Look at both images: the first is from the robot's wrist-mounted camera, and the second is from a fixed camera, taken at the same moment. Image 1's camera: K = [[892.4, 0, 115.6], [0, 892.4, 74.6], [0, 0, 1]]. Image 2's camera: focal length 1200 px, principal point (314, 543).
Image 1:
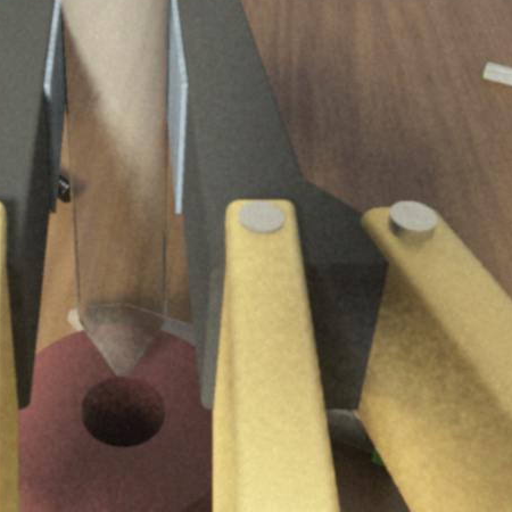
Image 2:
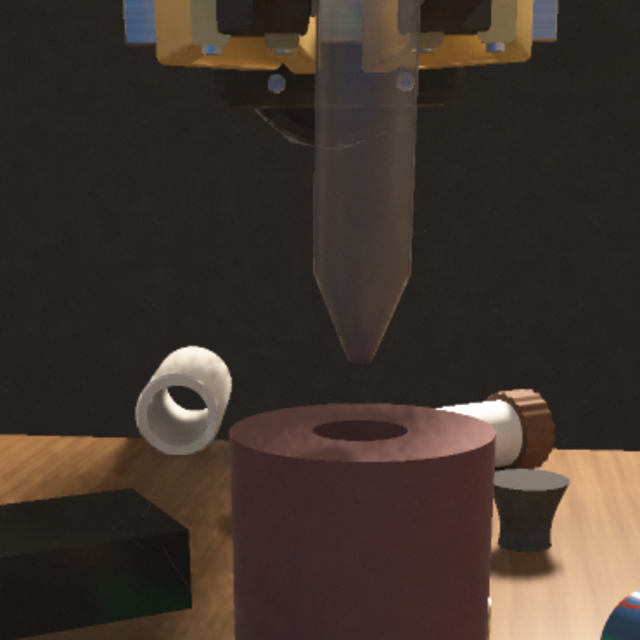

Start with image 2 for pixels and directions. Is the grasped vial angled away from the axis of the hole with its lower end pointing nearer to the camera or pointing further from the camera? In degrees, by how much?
Further, 1°
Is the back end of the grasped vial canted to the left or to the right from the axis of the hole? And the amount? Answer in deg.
Right, 1°
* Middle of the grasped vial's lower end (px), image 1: (123, 367)
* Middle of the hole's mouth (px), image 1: (123, 410)
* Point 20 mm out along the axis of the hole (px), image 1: (122, 341)
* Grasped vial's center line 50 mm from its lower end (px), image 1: (118, 160)
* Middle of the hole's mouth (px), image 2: (359, 430)
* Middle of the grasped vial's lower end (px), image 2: (360, 360)
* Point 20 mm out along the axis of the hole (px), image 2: (360, 319)
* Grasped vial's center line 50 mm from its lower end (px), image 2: (366, 60)
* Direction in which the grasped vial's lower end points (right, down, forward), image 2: [-0.01, 0.94, 0.33]
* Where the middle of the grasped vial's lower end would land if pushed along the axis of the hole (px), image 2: (359, 430)
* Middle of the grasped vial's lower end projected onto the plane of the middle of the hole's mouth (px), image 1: (123, 410)
